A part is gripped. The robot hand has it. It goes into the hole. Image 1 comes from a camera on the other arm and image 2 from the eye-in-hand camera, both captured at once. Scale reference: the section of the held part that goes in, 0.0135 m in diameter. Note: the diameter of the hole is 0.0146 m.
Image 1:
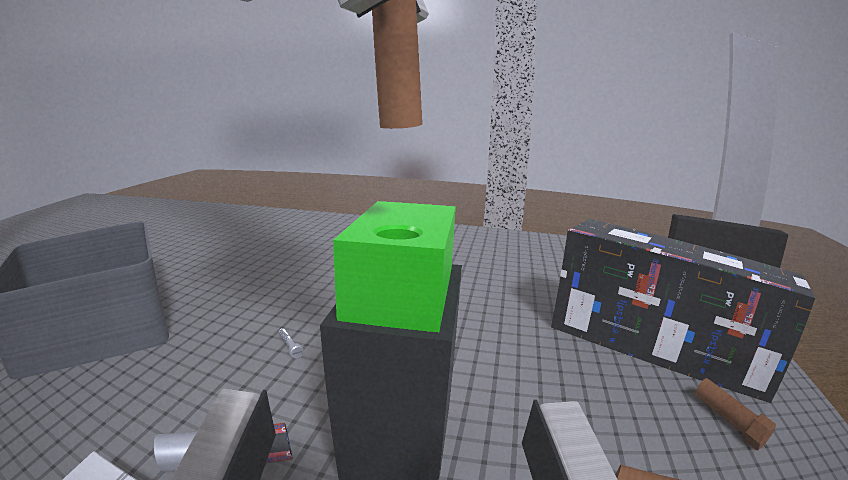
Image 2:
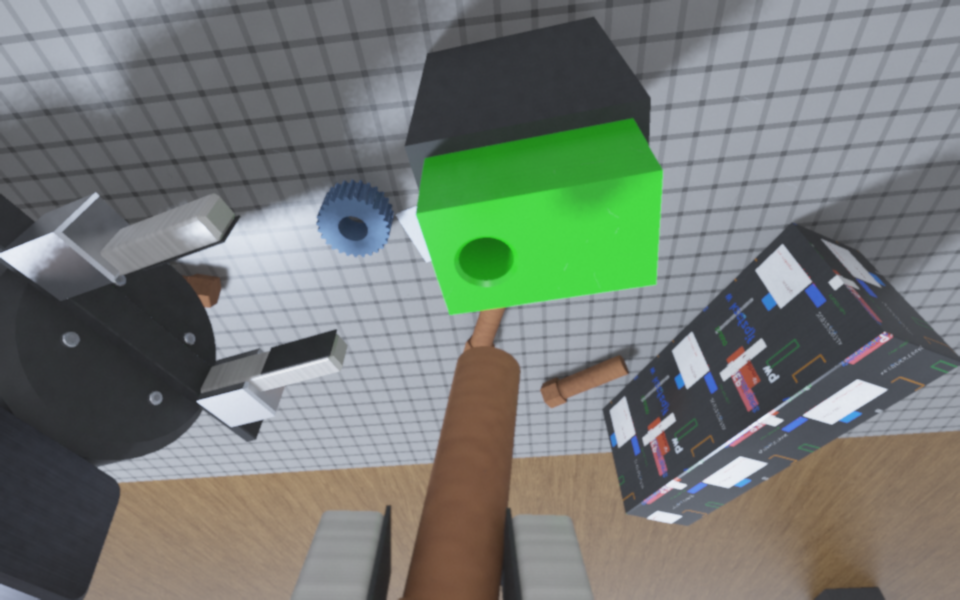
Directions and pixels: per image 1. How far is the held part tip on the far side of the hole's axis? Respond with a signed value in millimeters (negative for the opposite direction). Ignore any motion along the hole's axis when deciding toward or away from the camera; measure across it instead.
-0.2

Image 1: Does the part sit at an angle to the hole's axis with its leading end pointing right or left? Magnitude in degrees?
5 degrees right

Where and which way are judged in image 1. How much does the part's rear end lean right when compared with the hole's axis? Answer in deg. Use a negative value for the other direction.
-5

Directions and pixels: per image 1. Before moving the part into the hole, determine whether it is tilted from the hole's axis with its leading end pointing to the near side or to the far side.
Far side

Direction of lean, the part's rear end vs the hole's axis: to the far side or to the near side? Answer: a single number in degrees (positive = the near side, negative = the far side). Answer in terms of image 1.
6
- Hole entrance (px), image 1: [397, 231]
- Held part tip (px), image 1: [401, 125]
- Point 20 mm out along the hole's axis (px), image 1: [399, 172]
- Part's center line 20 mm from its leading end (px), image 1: [397, 62]
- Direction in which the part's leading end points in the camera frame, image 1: [0.05, 0.91, 0.42]
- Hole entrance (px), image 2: [486, 262]
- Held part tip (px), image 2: [488, 369]
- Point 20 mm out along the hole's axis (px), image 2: [487, 316]
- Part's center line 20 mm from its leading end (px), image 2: [474, 453]
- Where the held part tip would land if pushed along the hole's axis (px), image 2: [485, 263]
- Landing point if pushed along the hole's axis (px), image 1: [398, 231]
